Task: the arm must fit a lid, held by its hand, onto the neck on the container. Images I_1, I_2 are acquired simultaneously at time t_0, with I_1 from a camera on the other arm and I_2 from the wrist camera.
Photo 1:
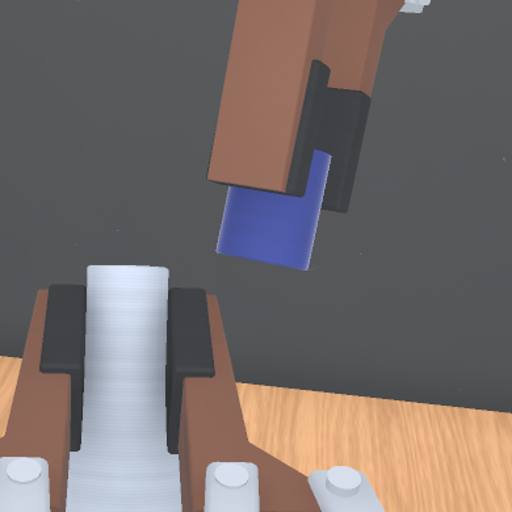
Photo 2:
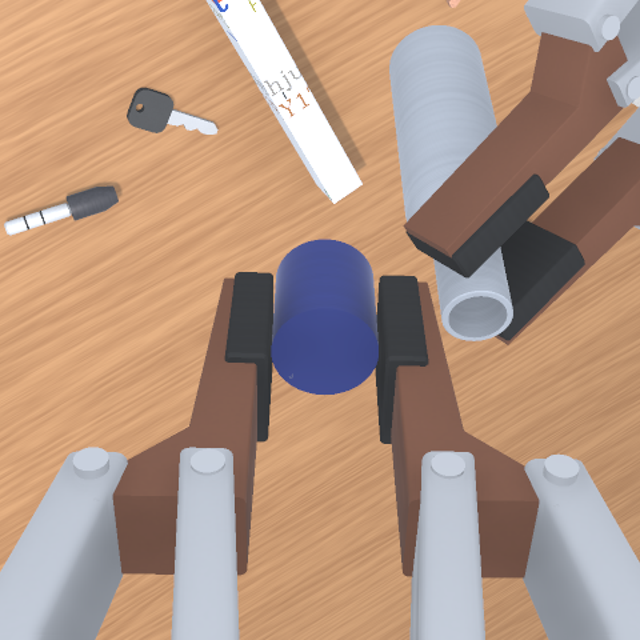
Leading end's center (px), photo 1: (261, 261)
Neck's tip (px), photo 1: (128, 267)
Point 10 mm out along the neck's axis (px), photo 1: (129, 209)
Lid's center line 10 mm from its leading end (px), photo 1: (271, 210)
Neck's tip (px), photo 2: (477, 317)
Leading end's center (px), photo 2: (324, 280)
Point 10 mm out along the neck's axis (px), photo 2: (484, 354)
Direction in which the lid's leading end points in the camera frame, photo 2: [-0.02, -0.57, 0.82]
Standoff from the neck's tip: 2.7 mm
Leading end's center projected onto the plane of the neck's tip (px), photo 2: (324, 270)
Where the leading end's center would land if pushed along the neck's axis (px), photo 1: (260, 275)
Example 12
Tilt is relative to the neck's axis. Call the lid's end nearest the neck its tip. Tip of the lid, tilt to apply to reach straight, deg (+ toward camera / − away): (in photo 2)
10°
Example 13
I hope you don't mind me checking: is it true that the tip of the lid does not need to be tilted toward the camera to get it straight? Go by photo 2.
No
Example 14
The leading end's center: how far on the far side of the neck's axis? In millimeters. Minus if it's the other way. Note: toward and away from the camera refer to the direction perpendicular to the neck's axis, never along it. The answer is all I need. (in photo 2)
-16.5
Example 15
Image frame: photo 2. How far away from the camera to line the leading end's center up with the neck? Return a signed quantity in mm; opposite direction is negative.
16.5
